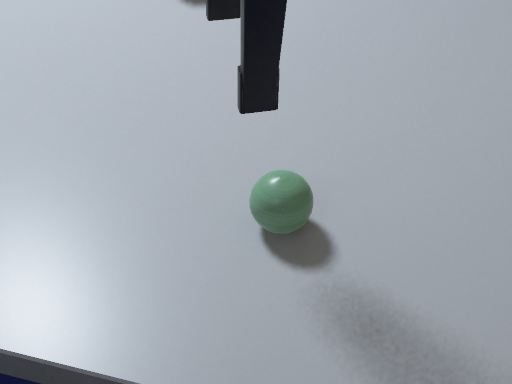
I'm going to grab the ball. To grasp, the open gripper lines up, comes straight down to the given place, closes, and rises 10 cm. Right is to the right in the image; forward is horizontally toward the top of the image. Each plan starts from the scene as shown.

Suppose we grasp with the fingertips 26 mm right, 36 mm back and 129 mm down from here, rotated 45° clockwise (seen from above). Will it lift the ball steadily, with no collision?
No.

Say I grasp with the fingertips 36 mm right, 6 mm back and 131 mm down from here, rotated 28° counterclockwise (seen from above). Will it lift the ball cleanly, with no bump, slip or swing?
Yes

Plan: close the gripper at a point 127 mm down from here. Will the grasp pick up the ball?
No.

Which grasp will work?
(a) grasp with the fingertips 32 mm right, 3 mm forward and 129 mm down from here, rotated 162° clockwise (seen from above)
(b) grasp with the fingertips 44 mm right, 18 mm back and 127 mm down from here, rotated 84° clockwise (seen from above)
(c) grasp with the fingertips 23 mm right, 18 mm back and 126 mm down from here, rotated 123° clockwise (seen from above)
(a)

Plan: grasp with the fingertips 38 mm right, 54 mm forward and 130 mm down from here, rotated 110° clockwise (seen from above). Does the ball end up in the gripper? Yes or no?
No

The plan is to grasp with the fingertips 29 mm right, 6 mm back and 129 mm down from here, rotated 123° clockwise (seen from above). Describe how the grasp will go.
It's held firmly, and lifts cleanly.

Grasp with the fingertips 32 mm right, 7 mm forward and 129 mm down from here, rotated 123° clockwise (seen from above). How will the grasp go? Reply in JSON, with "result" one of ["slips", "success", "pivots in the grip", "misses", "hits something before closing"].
{"result": "success"}

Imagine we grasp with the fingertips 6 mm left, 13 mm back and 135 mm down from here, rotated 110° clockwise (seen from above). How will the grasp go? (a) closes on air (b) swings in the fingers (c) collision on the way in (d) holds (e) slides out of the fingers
c

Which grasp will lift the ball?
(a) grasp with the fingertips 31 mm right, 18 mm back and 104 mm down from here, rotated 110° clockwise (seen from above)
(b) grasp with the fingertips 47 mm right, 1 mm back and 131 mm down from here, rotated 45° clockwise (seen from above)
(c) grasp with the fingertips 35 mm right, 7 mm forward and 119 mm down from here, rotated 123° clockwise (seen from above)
(b)
